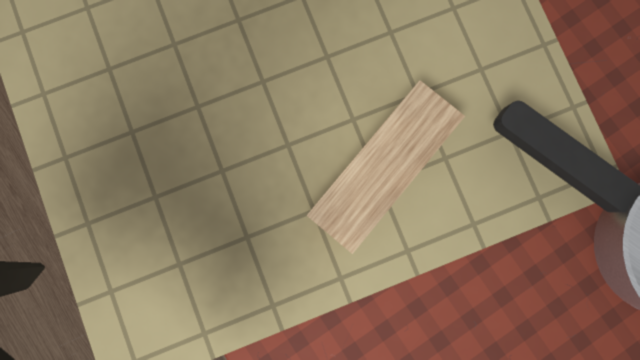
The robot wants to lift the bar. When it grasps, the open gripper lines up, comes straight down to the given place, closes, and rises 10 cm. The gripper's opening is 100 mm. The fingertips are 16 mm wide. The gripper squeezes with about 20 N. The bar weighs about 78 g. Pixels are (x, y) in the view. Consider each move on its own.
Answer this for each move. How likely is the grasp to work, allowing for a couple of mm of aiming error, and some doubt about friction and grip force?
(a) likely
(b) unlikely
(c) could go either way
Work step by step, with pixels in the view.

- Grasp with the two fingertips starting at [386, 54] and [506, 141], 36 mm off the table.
Way in: clear.
Between the pads: nothing. They close 10 mm short of it.
Answer: b

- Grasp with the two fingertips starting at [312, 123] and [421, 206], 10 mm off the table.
Way in: clear.
The fingers overlap it by 16 mm from their tips.
Width at the pads: 40 mm
Once gripped, the pads press on it head-on.
Weight: about 78 g
Center of mass: [384, 167], 5 mm horizontally from the middle of where it's gripped
The pads can hold that.
Answer: a

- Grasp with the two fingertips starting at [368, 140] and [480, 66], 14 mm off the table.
Way in: a finger hits the bar at [372, 147].
Answer: b

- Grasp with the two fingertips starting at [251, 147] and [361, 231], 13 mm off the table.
Way in: a finger hits the bar at [371, 227].
Answer: b
